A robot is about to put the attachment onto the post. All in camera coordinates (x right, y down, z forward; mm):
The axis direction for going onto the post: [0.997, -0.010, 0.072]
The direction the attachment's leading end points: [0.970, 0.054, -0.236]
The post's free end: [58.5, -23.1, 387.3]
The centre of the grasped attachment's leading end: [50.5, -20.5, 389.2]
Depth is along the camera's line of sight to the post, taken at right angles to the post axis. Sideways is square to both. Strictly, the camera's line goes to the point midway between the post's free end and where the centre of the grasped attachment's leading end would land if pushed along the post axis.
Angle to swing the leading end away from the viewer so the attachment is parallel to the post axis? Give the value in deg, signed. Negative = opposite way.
18
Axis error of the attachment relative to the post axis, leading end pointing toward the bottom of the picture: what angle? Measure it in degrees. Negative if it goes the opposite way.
3
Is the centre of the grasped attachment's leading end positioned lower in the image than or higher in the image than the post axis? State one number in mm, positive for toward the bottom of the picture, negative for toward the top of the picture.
2.7
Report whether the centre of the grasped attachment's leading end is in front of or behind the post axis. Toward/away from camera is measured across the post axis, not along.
behind
